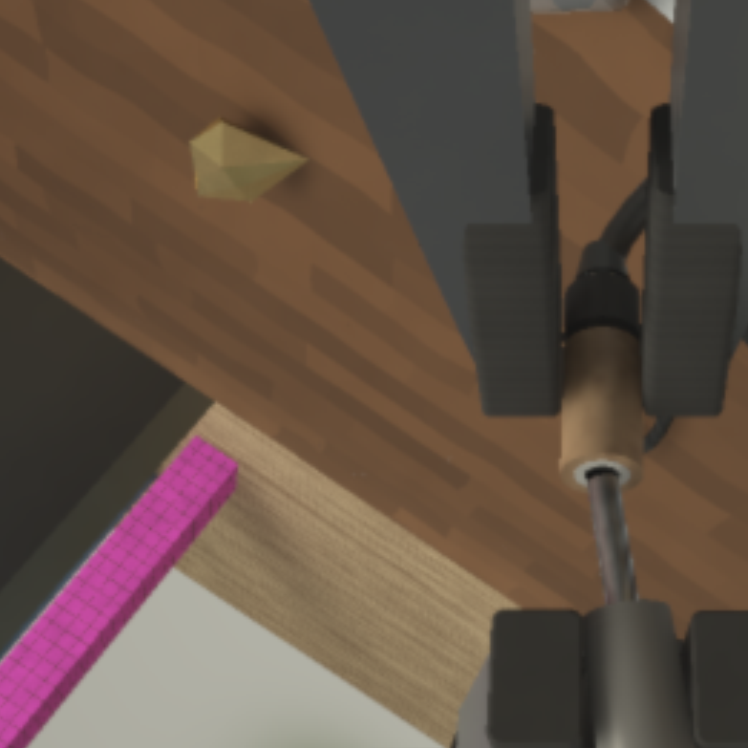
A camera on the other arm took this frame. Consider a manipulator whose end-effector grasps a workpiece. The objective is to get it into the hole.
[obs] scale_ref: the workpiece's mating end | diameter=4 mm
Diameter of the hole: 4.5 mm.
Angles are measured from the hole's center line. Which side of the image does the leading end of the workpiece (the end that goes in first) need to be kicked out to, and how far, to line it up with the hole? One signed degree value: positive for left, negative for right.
-8°

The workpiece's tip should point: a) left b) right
b

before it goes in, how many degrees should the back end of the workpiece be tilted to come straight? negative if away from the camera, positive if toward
+4°

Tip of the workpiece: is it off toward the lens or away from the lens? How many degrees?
Toward the lens, 4°
